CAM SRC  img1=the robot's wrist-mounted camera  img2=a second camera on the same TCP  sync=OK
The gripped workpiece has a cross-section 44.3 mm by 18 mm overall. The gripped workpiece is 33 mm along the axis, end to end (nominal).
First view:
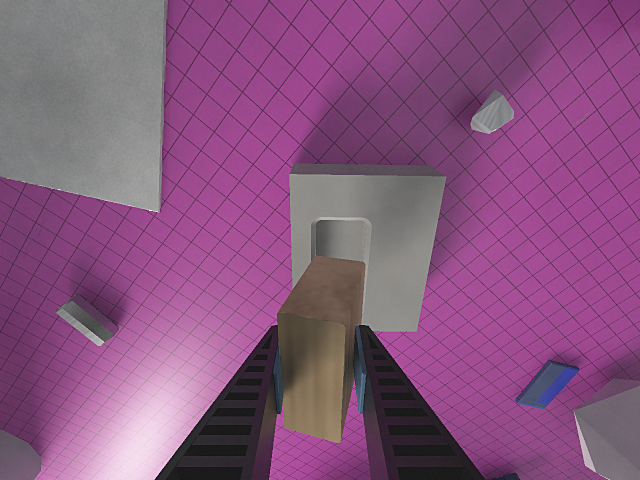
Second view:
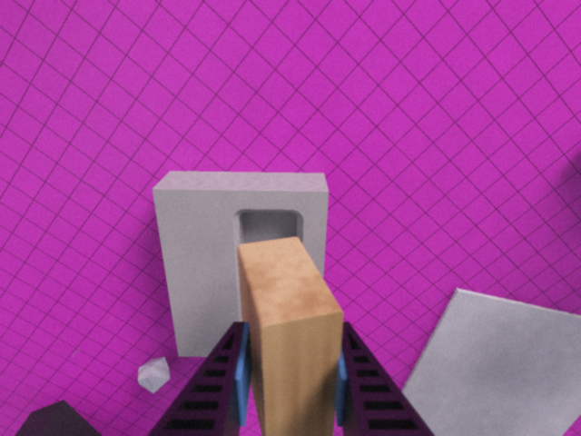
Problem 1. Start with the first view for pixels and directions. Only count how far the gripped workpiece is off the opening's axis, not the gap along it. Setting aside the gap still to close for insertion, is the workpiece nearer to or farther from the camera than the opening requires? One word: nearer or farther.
farther
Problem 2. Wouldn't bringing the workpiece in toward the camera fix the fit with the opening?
Yes
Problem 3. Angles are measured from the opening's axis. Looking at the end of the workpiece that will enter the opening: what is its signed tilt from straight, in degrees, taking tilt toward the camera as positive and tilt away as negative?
-3°
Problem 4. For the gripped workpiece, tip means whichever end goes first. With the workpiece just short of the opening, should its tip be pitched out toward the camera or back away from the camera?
Out toward the camera
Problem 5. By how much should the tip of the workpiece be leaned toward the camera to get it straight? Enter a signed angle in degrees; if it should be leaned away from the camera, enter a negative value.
3°
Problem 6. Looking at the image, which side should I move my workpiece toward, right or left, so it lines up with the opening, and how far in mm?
Right, 2.1 mm
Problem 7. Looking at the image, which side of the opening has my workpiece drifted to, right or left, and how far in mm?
Left, 2.1 mm
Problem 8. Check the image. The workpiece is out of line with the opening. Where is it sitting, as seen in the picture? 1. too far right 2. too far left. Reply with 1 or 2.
2
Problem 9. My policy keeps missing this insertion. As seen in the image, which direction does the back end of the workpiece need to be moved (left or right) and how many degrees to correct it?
Right, 16 degrees
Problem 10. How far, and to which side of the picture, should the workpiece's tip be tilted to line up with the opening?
16° to the left
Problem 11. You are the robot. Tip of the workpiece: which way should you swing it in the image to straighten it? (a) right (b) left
b
